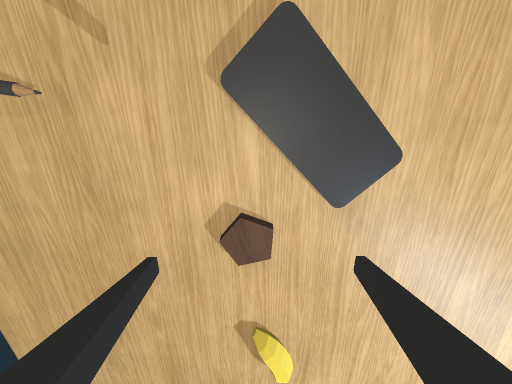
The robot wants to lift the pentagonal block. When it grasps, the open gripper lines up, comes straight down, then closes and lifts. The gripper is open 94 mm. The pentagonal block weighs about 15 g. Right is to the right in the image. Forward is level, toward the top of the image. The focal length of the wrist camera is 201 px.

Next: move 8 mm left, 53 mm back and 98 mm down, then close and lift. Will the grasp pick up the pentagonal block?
Yes.

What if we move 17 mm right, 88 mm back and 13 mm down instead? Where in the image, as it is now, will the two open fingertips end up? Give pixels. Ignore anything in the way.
(212, 357) and (350, 357)

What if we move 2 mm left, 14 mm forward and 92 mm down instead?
(200, 181) and (306, 181)
